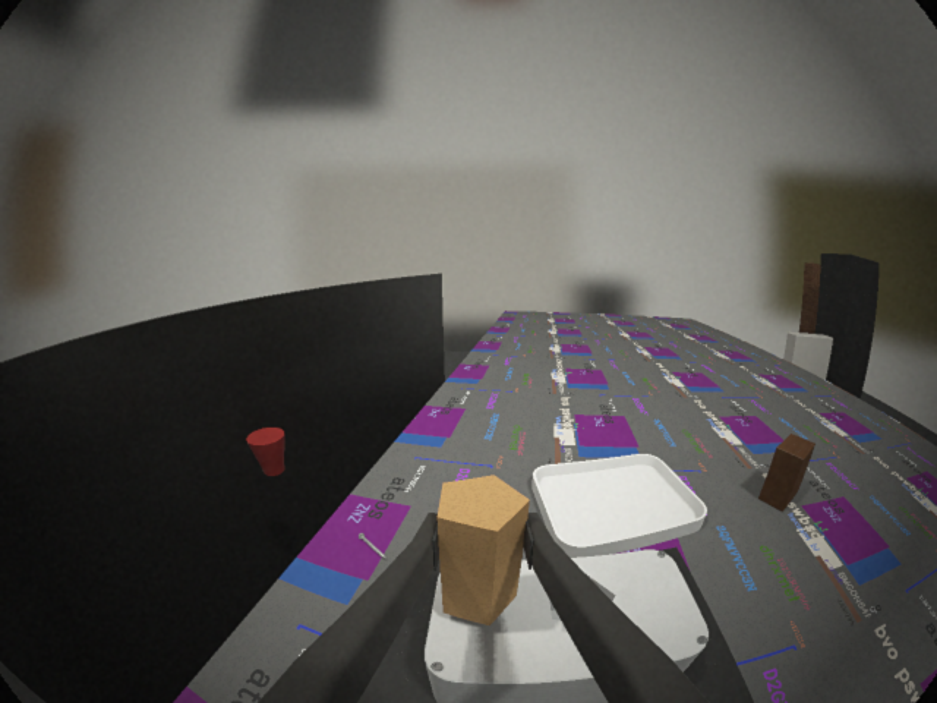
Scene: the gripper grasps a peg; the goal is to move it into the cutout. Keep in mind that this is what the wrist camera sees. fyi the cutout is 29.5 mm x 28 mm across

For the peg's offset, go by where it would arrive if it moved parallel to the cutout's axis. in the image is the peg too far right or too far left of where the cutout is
too far left
